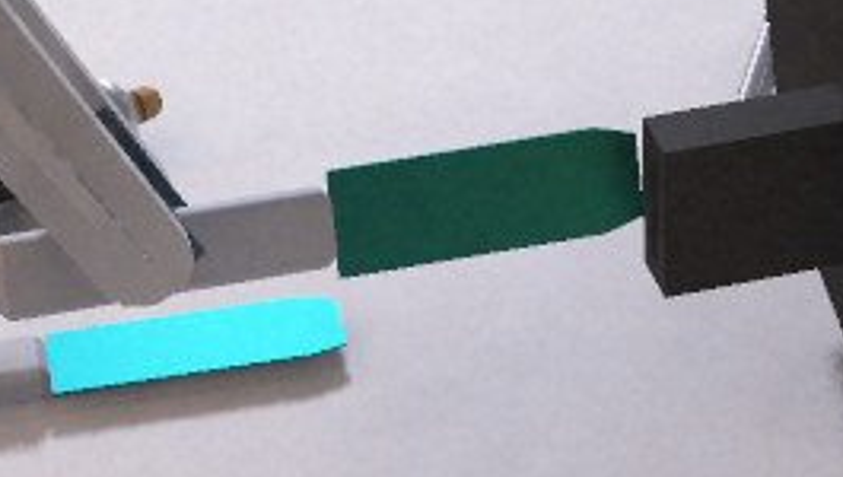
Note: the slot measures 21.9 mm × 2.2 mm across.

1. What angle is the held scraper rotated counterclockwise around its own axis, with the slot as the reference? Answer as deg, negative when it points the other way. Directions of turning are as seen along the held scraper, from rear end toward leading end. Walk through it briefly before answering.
Across its leading end, its midline runs from [635, 133] to [643, 214]
Matched to the slot, that would run from [639, 138] to [639, 208]
So it's rolled about 21° counterclockwise
=> 21
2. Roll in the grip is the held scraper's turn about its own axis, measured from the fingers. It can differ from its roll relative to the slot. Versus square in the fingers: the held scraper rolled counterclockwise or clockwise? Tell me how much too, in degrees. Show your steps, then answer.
Across its leading end, its midline runs from [635, 133] to [643, 214]
Square in the fingers, that would run from [639, 138] to [639, 208]
So it's rolled about 21° counterclockwise
=> 21° counterclockwise
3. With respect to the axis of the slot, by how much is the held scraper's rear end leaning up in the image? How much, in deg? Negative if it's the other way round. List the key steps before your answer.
Leading end at [639, 174]
50 mm back along its center line: [383, 216]
If it were straight, that would be at [384, 220]
The difference has a component of 4.1 px up in the image
At about 5.36 px/mm, that's 4.1 / 5.36 = 0.8 mm
Its rear end leans asin(0.8 / 50) = 1° that way, so its leading end points down in the image
=> 1
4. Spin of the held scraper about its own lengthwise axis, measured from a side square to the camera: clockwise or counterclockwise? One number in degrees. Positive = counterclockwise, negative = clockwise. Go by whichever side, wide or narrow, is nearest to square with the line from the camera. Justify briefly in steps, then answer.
Across its leading end, its midline runs from [635, 133] to [643, 214]
Square to the camera, that would run from [632, 132] to [646, 215]
So it's rolled about 13° clockwise
=> -13
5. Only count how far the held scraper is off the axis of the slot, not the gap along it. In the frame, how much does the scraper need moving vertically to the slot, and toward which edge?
6.9 mm, toward the bottom edge
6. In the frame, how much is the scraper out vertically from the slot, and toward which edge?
6.9 mm, toward the top edge
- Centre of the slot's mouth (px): [653, 208]
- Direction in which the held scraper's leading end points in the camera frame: [0.96, -0.15, 0.24]
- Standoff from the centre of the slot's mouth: 0.8 mm
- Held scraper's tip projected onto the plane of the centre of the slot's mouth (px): [643, 173]
